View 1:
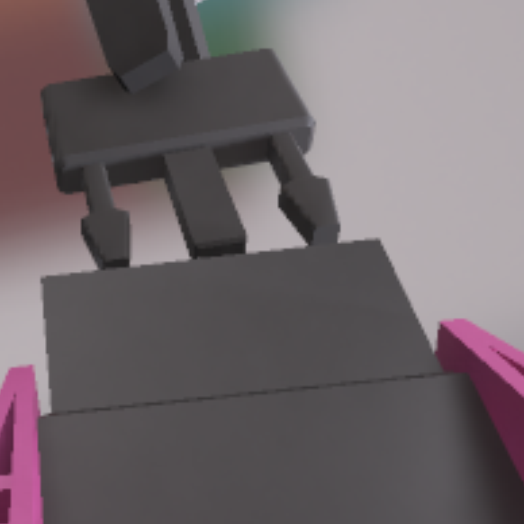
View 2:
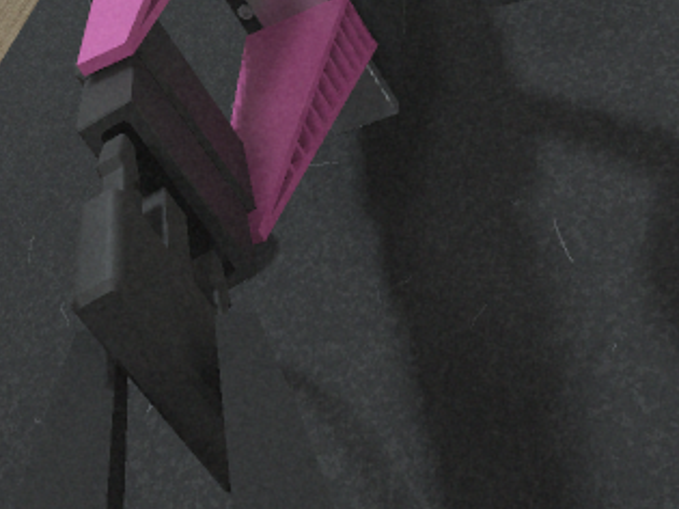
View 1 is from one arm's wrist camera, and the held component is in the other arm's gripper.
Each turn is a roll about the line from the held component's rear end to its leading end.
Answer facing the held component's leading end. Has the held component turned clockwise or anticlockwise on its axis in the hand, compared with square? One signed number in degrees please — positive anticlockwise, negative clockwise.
-26

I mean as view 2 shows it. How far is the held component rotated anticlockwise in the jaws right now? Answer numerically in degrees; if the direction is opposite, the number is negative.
26

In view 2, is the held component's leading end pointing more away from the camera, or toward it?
away

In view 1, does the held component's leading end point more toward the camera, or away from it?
toward
